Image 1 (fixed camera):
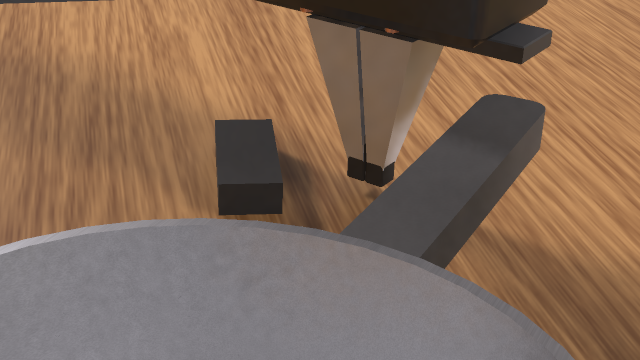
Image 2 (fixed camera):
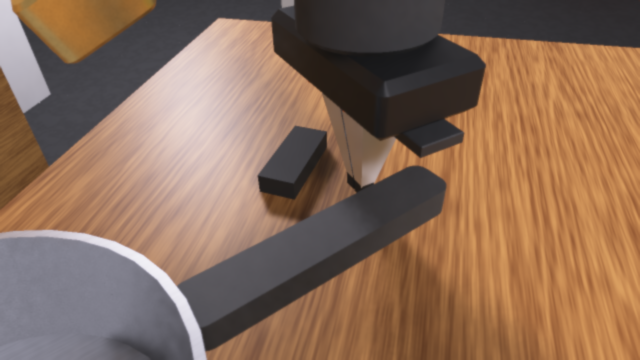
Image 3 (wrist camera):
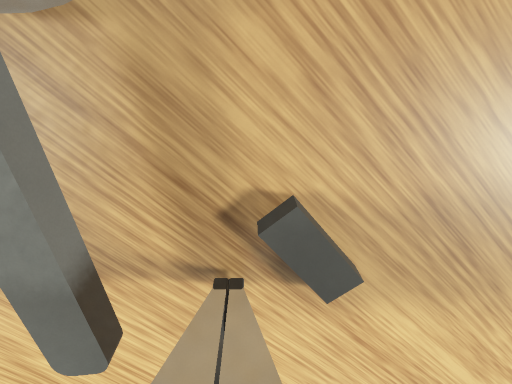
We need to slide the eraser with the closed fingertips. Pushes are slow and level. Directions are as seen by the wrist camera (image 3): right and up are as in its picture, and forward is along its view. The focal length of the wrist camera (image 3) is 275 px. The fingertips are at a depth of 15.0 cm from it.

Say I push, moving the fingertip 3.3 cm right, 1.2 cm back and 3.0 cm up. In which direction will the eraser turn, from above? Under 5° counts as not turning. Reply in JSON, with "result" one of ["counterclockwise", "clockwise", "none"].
{"result": "clockwise"}

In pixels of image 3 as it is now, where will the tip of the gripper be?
(292, 232)

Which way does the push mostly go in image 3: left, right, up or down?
right

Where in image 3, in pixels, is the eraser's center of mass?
(310, 252)

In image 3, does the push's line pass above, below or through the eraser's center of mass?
Above it
